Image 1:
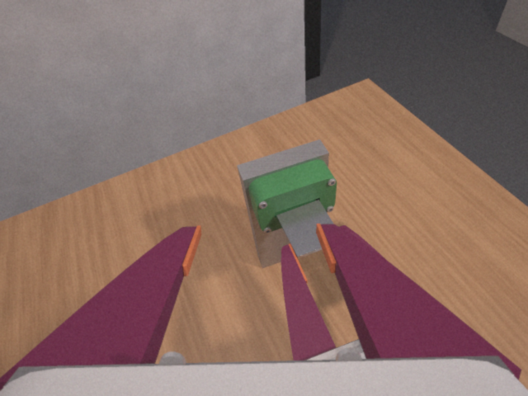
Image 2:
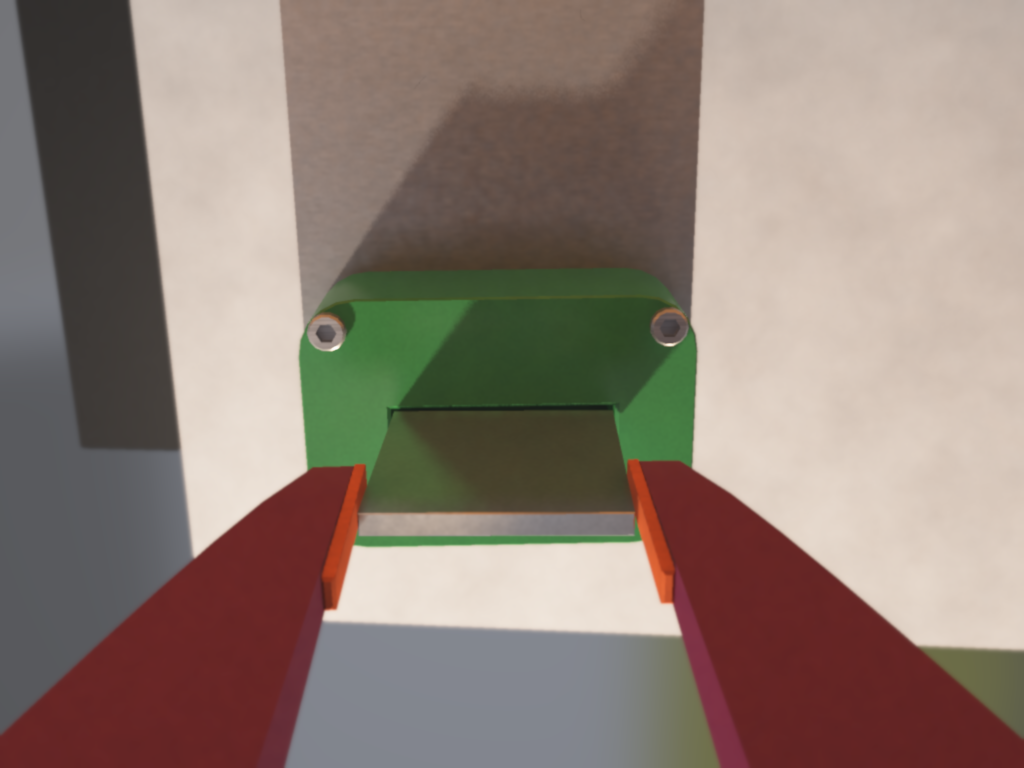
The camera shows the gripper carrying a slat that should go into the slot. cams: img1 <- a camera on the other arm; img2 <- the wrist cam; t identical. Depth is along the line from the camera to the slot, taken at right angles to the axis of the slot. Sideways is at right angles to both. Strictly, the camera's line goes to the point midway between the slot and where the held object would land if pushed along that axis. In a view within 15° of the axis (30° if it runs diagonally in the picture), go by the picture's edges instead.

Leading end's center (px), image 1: [297, 208]
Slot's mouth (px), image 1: [297, 207]
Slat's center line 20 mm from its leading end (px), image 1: [307, 226]
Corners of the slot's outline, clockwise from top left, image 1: [275, 213], [319, 198], [319, 201], [275, 216]
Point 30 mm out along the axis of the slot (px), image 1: [311, 234]
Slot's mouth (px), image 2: [503, 420]
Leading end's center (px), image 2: [503, 419]
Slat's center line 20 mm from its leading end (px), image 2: [500, 461]
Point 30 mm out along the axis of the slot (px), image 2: [505, 487]
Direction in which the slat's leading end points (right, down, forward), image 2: [0.02, -0.31, 0.95]
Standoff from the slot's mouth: 0.9 mm
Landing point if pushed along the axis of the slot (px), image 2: [503, 418]
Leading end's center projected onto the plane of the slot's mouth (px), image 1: [297, 207]
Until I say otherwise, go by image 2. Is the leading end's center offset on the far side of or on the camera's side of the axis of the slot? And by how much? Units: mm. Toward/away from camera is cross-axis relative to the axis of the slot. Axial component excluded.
0.5 mm to the camera's side
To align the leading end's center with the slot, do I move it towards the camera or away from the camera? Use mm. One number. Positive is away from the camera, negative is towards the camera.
+0.5
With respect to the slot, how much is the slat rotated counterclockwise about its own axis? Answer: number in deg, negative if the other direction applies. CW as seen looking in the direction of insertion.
0
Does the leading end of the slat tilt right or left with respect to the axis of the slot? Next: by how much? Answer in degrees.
2 deg right
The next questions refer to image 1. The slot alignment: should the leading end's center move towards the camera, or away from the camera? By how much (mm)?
0.5 mm towards
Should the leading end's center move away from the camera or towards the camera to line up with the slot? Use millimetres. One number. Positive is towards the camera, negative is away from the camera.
+0.5
